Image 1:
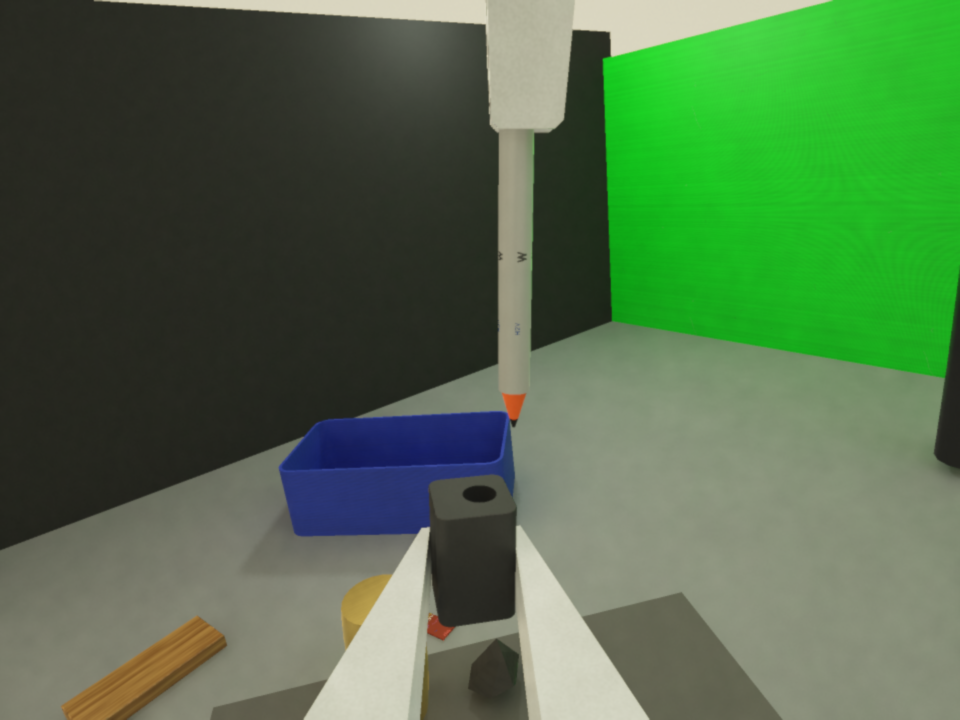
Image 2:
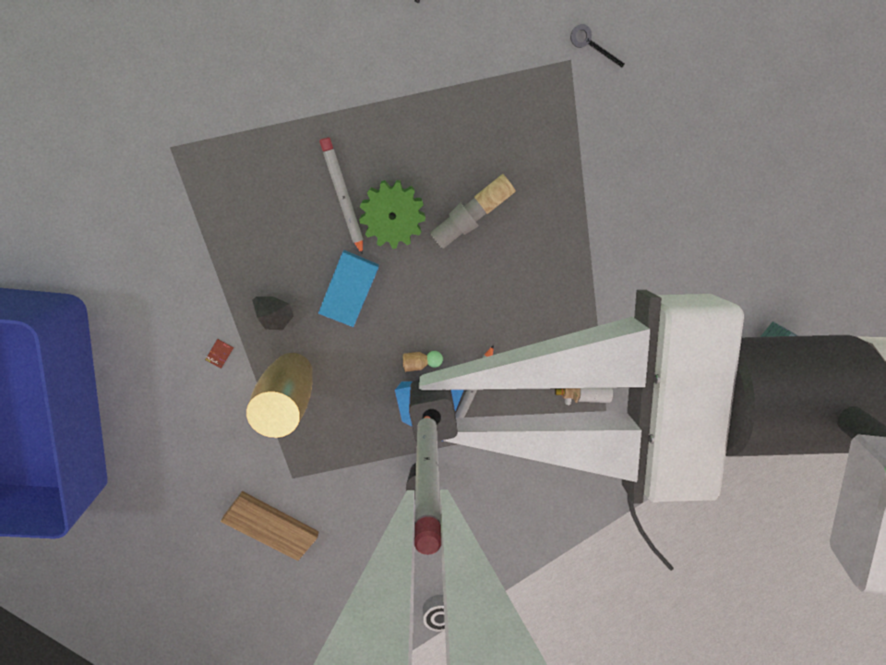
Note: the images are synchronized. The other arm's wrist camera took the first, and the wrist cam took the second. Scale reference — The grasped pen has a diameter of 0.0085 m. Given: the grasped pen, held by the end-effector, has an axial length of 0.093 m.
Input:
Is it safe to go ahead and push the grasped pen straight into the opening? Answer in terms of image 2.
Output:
No. Move the grasped pen 2 mm right and 10 mm away from the camera. Then slide it straight in.
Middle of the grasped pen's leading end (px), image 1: (513, 426)
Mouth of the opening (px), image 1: (479, 493)
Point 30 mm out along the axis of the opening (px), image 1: (478, 395)
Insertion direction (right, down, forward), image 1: [0.01, 0.96, 0.29]
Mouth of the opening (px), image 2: (431, 417)
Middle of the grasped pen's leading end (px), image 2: (426, 416)
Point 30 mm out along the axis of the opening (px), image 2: (432, 445)
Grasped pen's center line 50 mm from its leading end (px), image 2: (427, 471)
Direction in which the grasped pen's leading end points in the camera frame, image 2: [-0.03, -0.27, 0.96]
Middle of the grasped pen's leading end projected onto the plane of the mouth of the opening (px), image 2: (426, 399)
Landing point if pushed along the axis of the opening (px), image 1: (513, 489)
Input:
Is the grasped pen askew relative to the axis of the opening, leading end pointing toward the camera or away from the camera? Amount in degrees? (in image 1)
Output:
0°
